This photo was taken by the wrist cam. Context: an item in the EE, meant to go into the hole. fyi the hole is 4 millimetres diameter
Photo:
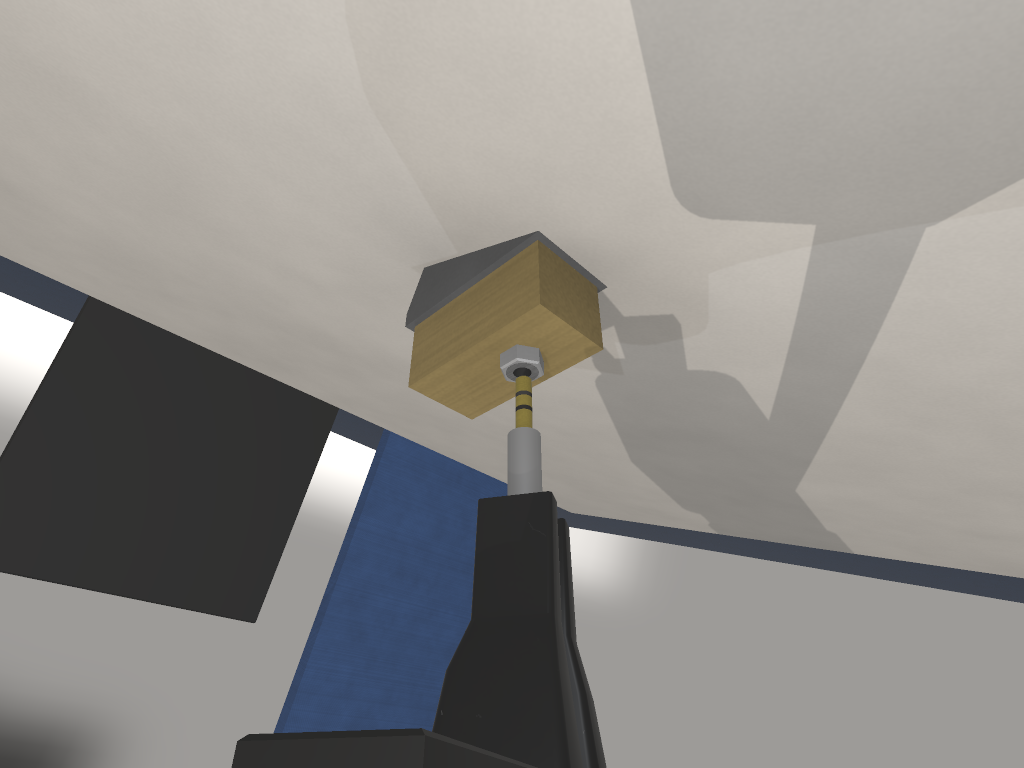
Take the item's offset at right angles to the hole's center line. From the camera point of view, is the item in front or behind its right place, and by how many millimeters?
In front, 1 mm

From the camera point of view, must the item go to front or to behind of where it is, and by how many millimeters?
To behind, 1 mm

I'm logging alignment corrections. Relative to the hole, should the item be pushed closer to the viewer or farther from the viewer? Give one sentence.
It should be pushed farther from the viewer.
